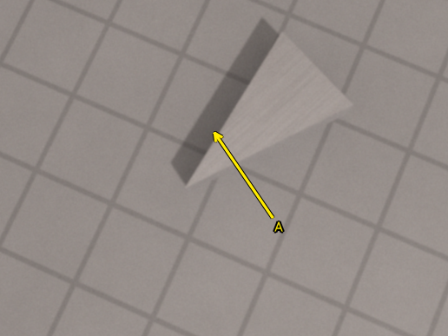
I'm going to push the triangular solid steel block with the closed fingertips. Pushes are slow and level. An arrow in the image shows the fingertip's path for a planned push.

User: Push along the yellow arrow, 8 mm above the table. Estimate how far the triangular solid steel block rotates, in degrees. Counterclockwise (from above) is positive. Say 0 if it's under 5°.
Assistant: -33

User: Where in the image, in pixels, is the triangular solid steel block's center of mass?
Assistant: (273, 111)

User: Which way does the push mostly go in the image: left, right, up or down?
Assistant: up

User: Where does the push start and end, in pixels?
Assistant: From (272, 217) to (214, 133)
